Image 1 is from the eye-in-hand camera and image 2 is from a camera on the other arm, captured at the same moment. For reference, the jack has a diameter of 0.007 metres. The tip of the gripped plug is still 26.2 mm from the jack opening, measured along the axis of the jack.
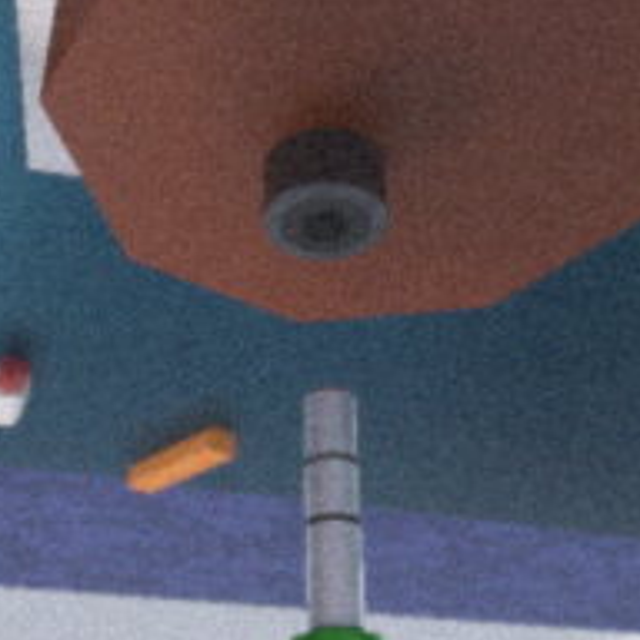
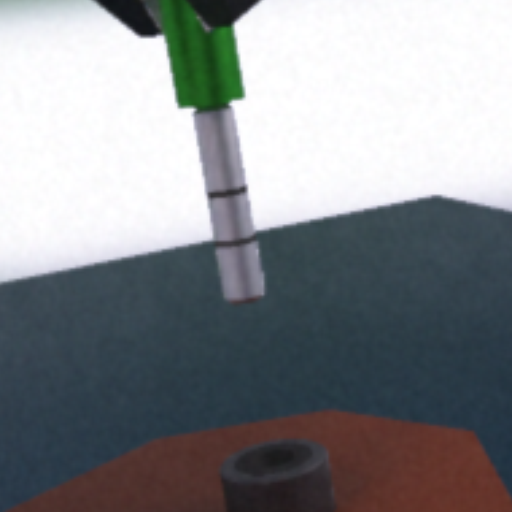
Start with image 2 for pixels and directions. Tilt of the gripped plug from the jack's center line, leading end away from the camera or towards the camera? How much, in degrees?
0°

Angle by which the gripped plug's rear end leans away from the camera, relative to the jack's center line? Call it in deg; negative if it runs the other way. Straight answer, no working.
0
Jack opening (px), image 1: [325, 226]
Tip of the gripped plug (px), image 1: [329, 394]
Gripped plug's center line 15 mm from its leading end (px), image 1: [332, 509]
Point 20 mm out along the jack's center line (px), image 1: [328, 352]
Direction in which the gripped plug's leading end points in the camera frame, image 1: [-0.01, -0.91, 0.42]
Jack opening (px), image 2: [273, 458]
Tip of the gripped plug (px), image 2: [245, 300]
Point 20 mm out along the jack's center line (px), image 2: [253, 338]
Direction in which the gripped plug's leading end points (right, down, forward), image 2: [0.14, 0.96, 0.23]
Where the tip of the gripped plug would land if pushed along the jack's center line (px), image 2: [272, 459]
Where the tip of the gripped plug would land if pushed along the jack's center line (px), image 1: [325, 225]
